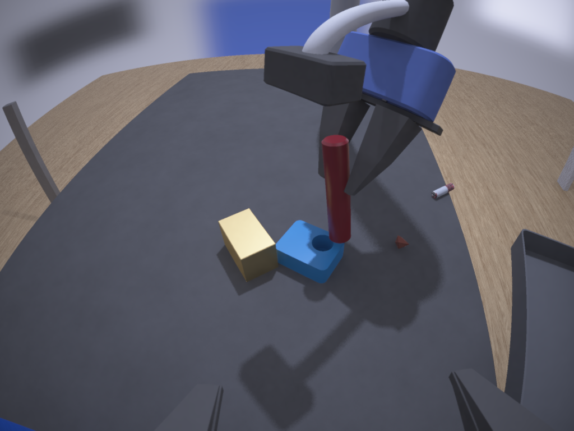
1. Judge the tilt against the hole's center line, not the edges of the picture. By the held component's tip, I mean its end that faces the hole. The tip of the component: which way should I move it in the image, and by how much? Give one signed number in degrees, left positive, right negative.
6°

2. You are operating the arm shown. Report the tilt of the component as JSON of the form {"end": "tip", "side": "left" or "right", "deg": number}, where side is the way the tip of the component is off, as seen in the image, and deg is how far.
{"end": "tip", "side": "right", "deg": 6}

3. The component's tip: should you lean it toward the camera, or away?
away

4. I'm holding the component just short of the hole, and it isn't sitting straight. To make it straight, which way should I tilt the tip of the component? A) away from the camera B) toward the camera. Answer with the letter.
A

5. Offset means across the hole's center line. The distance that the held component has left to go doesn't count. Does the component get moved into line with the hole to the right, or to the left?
left
